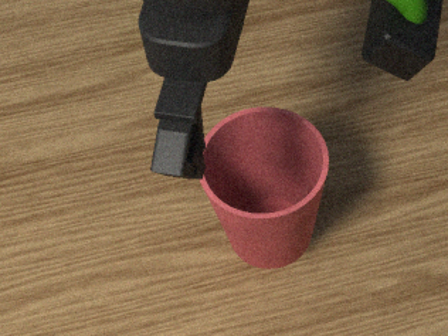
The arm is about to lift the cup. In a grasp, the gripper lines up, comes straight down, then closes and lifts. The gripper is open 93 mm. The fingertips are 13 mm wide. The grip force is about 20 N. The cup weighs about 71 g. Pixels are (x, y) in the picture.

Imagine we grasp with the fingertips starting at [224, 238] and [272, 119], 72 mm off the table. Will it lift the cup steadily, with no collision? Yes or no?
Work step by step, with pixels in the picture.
Way in: clear.
The fingers overlap it by 21 mm from their tips.
Width at the pads: 80 mm
Once gripped, the pads press on it about 10° from head-on.
Weight: about 71 g
Center of mass: [267, 200], 10 mm horizontally from the middle of where it's gripped
The pads can hold that.
Answer: Yes
